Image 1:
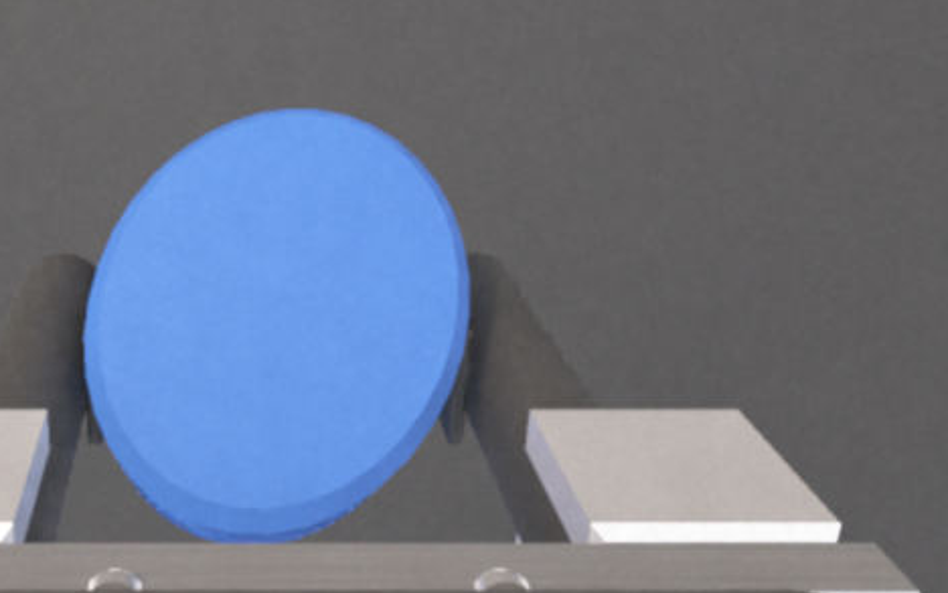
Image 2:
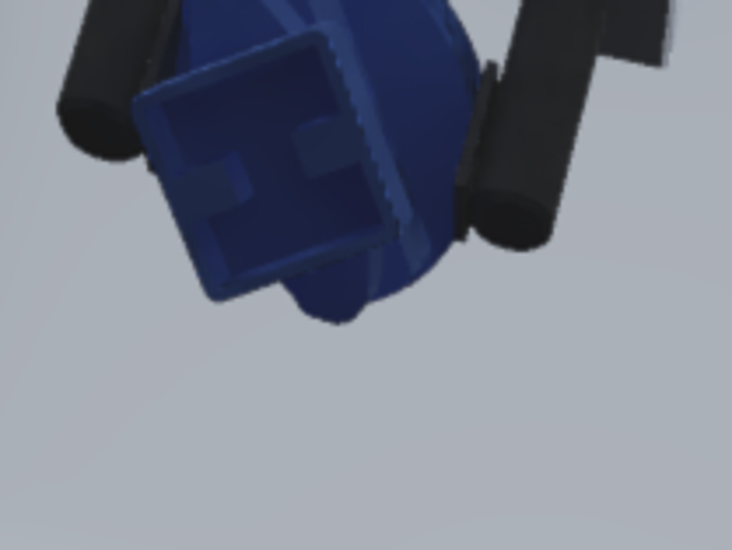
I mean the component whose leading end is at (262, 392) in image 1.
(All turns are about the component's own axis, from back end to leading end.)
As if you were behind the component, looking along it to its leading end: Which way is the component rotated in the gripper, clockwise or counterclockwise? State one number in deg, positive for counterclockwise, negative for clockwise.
-31
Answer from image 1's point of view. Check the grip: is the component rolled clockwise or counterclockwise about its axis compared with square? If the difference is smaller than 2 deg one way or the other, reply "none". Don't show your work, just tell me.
Clockwise
